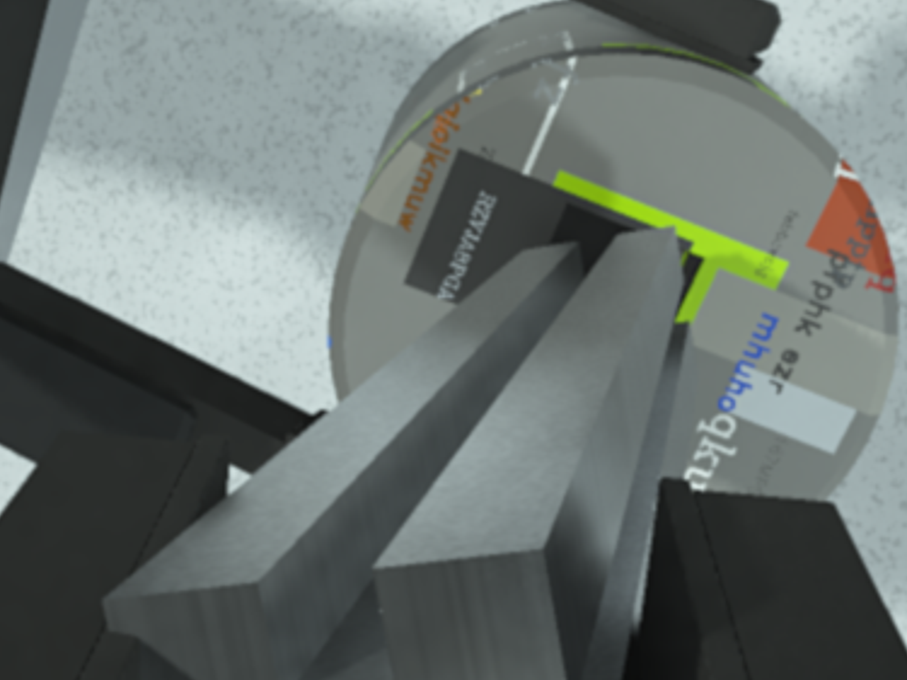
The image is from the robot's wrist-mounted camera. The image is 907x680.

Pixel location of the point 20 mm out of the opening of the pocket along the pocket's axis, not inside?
(619, 355)

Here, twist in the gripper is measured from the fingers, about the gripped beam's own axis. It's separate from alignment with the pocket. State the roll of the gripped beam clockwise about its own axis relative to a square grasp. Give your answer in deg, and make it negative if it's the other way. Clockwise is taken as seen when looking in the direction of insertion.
-15

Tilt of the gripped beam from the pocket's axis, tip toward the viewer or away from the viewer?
Away

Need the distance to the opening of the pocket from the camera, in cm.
16.7 cm

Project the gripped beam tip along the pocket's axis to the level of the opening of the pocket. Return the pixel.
(604, 287)

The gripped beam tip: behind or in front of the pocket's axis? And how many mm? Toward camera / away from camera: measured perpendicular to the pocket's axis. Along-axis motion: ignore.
1 mm in front

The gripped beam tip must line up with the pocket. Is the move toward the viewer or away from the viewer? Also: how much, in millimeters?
1 mm away

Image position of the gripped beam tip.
(610, 312)

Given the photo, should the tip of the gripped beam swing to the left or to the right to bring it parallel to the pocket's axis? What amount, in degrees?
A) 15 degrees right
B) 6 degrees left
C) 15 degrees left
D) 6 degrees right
B

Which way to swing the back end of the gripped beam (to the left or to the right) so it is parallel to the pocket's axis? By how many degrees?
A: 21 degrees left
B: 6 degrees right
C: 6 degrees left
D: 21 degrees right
B

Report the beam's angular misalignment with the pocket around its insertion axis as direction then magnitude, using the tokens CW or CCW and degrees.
CCW 33

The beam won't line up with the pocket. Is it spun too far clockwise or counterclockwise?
It's spun 33° too far counterclockwise.

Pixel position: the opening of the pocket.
(605, 296)

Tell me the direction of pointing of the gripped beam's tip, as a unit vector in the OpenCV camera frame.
[0.22, -0.20, 0.95]

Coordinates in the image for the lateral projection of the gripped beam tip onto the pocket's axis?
(611, 322)
